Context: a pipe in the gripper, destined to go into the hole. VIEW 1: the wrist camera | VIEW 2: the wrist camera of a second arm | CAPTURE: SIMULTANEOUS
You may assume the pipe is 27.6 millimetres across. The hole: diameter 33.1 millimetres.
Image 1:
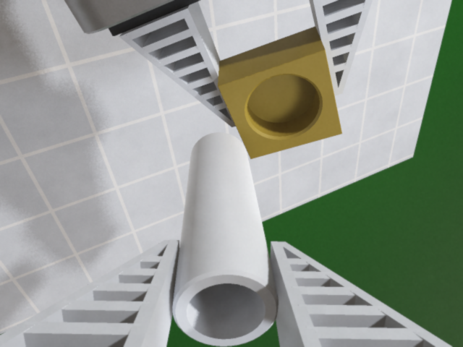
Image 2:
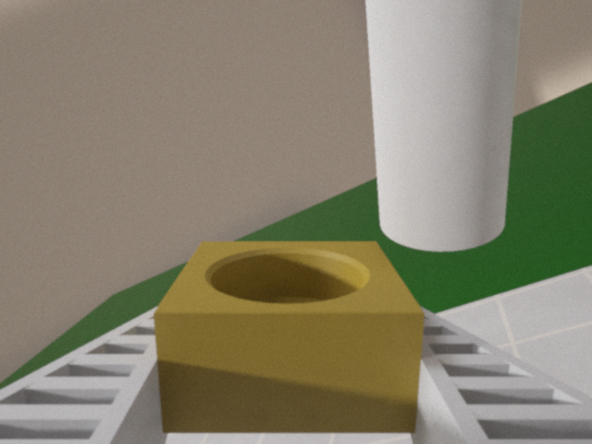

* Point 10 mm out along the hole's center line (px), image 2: (287,226)
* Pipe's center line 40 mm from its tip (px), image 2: (440,39)
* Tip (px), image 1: (218,159)
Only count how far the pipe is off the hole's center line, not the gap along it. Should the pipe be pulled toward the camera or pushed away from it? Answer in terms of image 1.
pulled
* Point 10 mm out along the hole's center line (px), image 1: (285,121)
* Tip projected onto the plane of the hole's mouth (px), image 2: (436,256)
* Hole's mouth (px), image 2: (287,270)
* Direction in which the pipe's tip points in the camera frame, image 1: [-0.04, -0.47, 0.88]
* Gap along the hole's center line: 8.8 mm
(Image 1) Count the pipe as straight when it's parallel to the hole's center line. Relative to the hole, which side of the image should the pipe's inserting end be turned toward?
Right
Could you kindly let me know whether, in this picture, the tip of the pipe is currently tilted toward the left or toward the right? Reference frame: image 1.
The tip is tilted toward the left.
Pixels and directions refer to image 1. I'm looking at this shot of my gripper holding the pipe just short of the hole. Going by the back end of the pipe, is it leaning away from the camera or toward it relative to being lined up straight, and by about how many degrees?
Toward the camera, 15.7°
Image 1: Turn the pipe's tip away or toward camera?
toward
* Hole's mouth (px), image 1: (283,109)
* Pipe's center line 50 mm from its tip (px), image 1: (221,217)
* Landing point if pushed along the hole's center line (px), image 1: (219,147)
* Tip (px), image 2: (439,220)
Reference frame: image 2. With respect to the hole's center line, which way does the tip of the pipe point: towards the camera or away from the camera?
Away
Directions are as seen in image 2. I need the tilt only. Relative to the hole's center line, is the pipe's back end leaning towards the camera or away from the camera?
Towards
